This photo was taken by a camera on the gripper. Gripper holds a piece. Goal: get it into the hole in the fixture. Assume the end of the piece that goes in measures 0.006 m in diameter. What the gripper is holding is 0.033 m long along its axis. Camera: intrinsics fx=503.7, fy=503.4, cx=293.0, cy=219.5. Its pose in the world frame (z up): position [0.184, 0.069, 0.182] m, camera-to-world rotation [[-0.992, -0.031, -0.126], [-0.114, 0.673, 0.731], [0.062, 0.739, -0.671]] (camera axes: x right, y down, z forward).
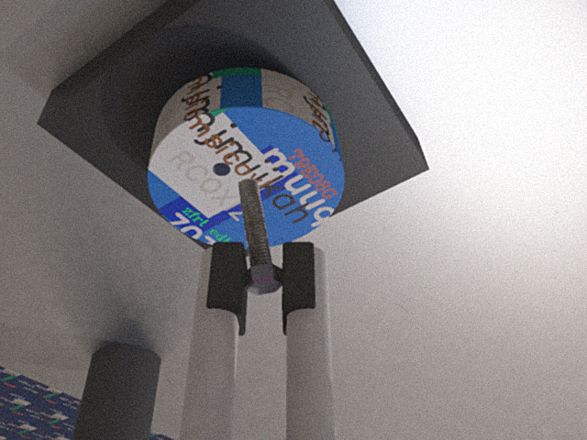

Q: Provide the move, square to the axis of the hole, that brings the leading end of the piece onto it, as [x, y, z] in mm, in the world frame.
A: [8.4, 23.3, 0.0]
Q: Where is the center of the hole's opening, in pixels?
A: (221, 169)
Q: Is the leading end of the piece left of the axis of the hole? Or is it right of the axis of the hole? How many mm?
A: 8.5 mm right
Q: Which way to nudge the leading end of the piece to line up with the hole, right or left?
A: Left
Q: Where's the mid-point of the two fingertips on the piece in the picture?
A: (264, 259)
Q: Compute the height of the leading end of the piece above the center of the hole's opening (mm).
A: 31.6
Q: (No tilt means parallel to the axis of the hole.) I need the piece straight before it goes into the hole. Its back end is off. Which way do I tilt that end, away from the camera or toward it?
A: Toward the camera.
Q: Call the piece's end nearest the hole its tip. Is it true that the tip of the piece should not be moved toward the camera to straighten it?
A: Yes
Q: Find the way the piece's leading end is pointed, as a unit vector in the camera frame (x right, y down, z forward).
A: [-0.18, -0.84, 0.51]
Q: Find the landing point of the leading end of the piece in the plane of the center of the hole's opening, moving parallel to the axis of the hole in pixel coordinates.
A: (247, 117)
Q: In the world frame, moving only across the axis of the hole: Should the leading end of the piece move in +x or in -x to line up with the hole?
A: +x
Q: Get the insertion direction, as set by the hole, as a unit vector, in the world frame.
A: [0.00, 0.00, -1.00]
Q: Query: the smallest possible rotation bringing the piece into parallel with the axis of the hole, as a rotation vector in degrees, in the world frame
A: [10, 8, 0]
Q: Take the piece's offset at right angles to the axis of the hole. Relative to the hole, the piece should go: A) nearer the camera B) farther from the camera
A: B
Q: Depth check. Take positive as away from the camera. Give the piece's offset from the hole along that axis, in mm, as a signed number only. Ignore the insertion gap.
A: -23.3
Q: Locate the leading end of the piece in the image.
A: (248, 183)
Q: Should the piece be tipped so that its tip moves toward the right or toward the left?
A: Its tip should move toward the right.
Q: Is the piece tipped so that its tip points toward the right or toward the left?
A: Its tip points toward the left.
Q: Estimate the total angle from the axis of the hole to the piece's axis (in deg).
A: 13
